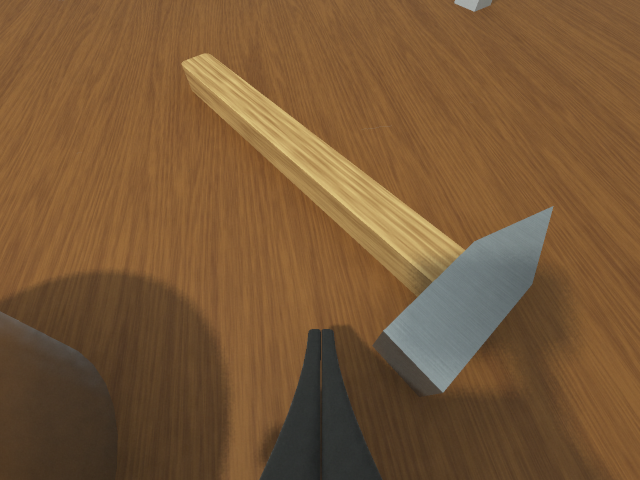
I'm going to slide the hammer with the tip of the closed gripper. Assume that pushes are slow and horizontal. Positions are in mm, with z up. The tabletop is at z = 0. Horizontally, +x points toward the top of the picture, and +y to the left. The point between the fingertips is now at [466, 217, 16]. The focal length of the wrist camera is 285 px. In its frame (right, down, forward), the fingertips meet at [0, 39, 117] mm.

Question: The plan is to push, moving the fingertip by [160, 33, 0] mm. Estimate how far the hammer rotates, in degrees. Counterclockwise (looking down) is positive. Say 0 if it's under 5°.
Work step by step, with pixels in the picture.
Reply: The push goes from [321, 334] to [273, 101].
In the picture, it goes mostly up.
The center of mass is at [433, 271].
The push's line passes left of the center of mass.
Pushing up, left of the center of mass, turns it clockwise.
Answer: -11
